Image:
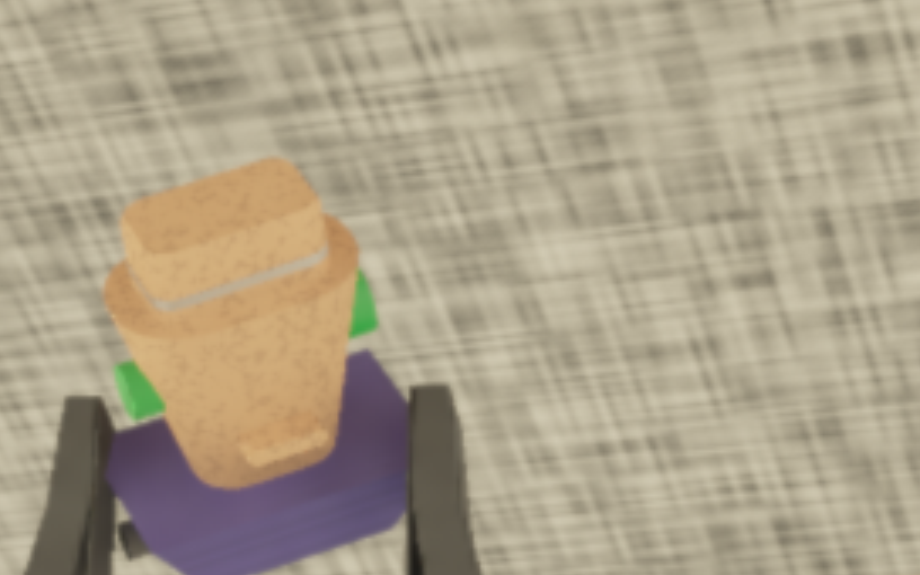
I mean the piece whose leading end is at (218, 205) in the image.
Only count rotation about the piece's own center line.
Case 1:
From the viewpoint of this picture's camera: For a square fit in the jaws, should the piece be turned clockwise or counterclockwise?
Clockwise
